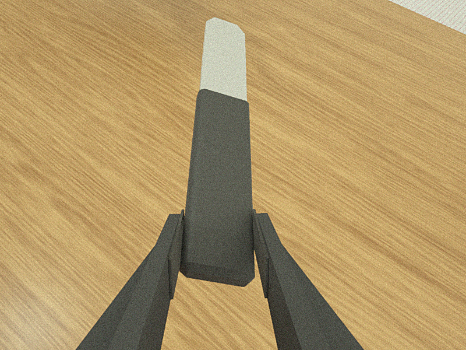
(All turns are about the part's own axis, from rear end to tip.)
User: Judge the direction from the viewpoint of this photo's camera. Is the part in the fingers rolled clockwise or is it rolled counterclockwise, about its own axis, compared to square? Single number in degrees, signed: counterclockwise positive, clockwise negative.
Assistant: -19

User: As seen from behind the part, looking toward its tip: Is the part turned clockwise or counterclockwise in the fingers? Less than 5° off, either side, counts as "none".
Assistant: clockwise

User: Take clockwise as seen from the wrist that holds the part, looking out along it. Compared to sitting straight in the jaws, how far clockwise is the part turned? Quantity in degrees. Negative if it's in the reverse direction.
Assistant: 19

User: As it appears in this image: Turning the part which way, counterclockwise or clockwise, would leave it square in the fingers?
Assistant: counterclockwise
